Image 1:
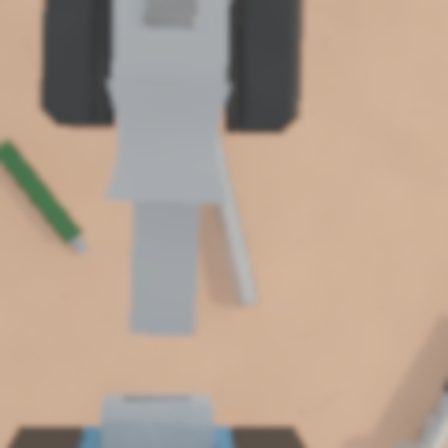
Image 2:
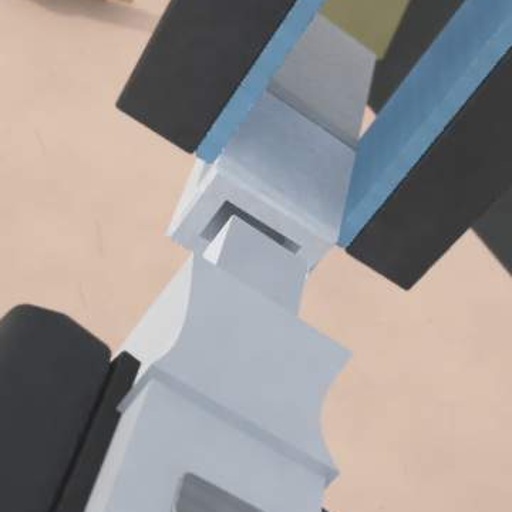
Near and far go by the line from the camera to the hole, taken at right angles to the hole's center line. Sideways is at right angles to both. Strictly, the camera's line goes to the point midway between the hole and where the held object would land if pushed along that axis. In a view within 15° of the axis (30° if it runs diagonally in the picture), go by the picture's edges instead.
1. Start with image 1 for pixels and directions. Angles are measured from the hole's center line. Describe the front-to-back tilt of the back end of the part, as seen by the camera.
Leaning toward the camera
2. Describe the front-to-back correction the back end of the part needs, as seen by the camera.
Leaning away from the camera
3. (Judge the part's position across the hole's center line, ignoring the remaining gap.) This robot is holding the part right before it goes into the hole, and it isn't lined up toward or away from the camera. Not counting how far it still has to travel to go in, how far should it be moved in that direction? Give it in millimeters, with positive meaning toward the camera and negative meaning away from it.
-5.0 mm
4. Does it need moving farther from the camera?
Yes.
